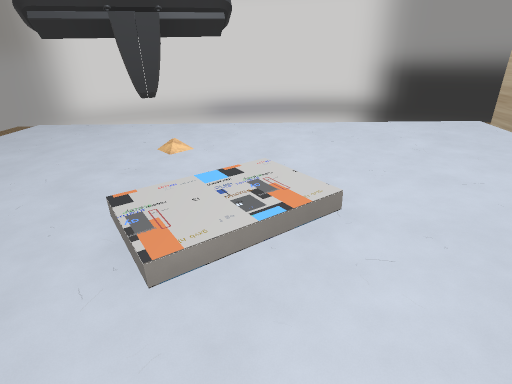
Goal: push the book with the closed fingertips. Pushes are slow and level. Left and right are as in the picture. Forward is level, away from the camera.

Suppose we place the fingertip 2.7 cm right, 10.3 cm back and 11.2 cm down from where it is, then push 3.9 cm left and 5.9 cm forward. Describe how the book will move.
It slides, and turns clockwise by about 15° (seen from above).
